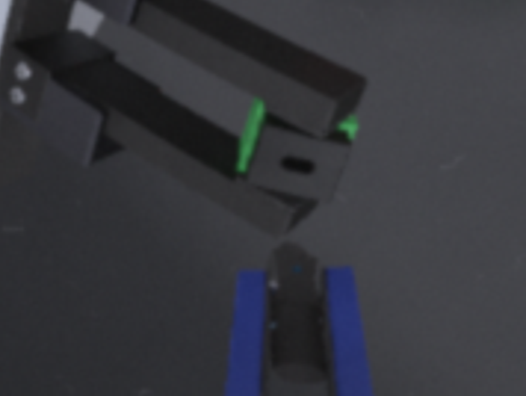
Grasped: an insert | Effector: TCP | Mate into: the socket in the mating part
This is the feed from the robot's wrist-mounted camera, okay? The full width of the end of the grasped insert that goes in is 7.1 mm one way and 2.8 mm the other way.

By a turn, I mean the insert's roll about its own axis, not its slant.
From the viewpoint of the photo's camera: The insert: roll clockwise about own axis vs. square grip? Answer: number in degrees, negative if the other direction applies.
18
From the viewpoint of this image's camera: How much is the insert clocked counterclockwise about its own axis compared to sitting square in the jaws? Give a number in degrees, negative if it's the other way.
-18
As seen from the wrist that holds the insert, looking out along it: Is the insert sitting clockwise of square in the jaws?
yes
